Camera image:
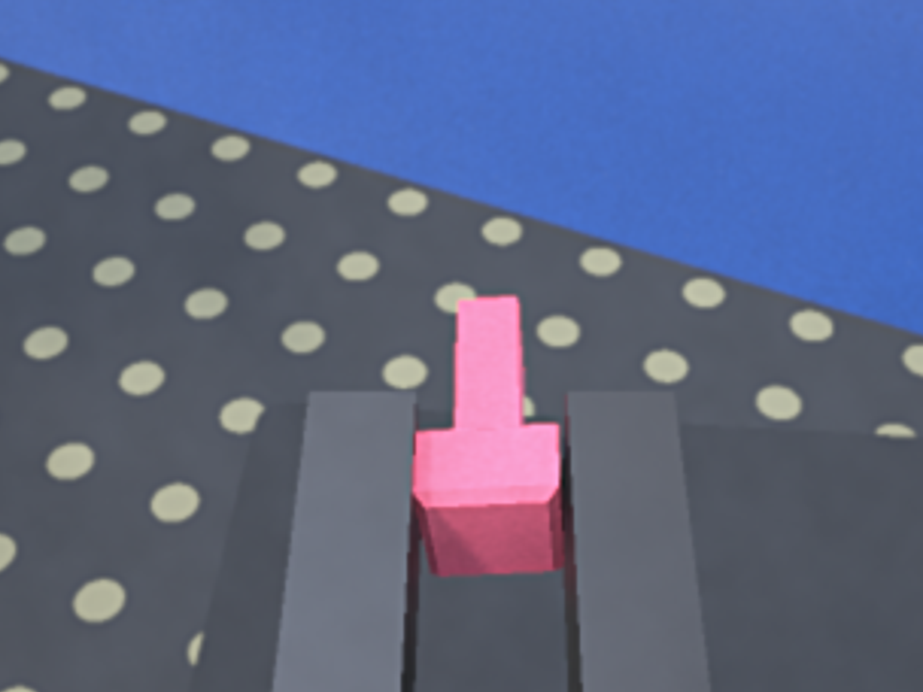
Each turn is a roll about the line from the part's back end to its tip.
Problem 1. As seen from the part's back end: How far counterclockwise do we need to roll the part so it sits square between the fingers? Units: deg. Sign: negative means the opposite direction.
-5
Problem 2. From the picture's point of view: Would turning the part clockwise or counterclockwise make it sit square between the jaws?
Clockwise
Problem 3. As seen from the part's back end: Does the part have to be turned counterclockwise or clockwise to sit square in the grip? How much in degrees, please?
Clockwise, 5°
